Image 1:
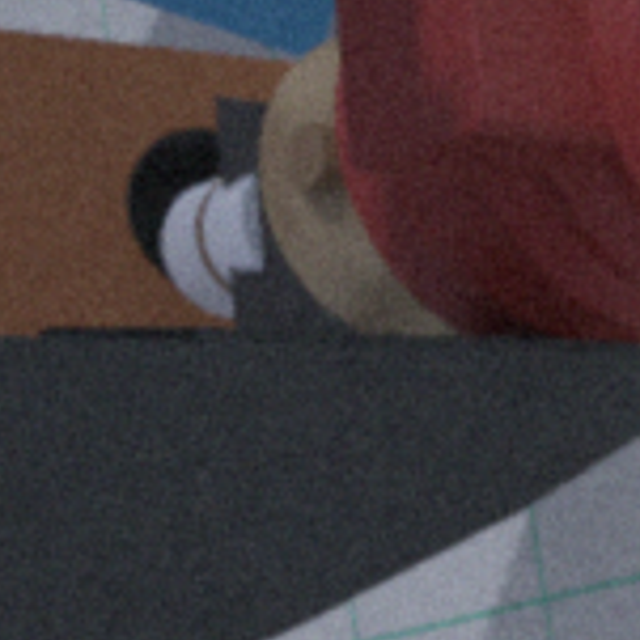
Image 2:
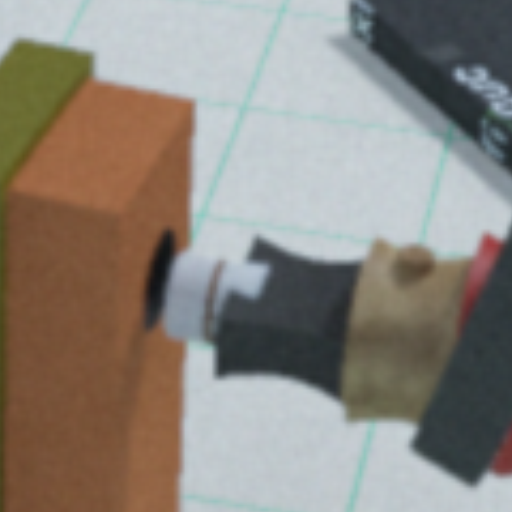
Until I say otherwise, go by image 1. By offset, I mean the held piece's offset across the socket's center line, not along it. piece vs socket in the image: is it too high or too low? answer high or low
low
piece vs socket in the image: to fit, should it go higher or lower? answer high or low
high
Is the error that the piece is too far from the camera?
No
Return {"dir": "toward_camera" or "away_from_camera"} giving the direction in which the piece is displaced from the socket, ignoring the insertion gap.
{"dir": "toward_camera"}
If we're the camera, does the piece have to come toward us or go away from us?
away from us
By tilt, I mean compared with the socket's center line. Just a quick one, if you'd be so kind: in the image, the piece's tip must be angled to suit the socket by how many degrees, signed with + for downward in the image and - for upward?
-3°
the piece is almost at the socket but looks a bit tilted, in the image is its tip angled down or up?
its tip is angled down.
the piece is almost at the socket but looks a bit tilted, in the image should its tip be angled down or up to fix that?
its tip should be angled up.
